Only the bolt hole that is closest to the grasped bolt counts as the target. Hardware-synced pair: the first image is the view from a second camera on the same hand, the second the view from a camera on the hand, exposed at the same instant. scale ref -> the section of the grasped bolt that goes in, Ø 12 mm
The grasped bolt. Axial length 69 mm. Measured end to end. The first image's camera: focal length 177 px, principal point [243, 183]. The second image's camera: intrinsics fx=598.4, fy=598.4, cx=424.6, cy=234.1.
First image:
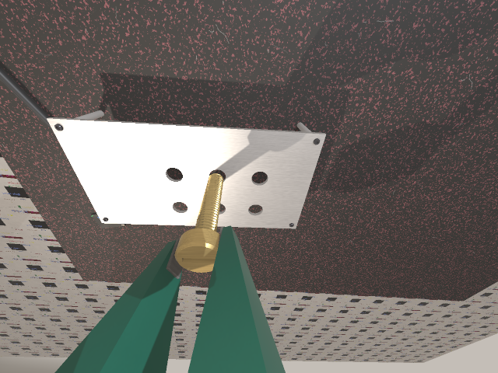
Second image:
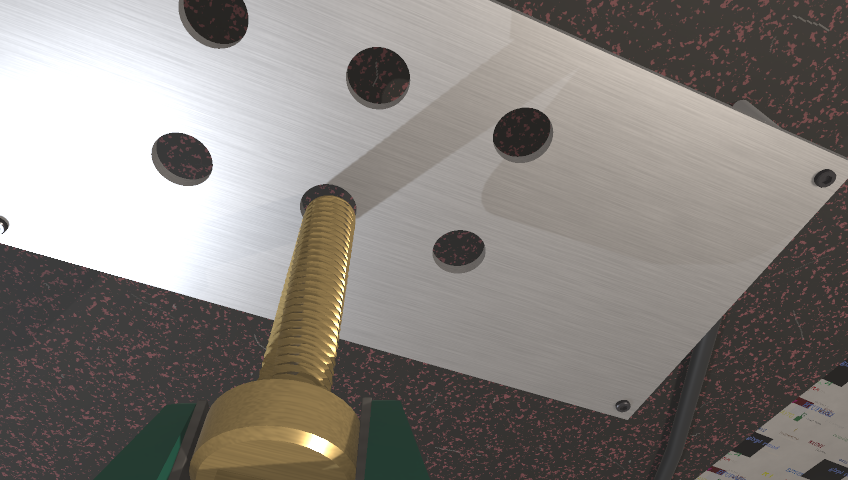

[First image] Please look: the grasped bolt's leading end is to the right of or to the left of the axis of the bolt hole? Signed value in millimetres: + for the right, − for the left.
-1
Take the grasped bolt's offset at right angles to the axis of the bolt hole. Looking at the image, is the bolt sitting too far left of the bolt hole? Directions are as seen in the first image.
Yes
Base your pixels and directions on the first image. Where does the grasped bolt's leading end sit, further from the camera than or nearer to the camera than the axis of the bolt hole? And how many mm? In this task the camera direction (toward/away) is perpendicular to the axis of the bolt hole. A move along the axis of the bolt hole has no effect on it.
1 mm further
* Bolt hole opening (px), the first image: [217, 176]
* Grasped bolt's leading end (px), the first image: [216, 179]
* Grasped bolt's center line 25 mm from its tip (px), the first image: [211, 199]
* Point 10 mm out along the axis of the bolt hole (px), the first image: [216, 183]
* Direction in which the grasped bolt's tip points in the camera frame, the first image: [-0.02, -0.55, 0.83]
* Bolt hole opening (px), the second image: [328, 208]
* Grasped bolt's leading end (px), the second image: [330, 216]
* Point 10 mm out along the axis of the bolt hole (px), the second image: [323, 232]
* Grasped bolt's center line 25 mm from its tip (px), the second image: [316, 283]
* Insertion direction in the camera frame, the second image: [-0.02, -0.56, 0.83]
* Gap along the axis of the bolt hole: 3 mm
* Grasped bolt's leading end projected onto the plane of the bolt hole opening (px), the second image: [332, 208]
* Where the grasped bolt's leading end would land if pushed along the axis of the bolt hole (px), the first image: [216, 177]
